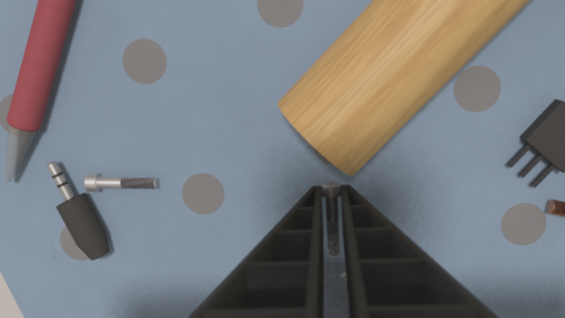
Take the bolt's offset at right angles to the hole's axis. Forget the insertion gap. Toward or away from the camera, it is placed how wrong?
Too far away from the camera
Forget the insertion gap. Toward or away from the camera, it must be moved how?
Toward the camera
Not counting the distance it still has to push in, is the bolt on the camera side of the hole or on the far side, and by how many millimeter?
On the far side, 3 mm.
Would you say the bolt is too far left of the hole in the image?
Yes
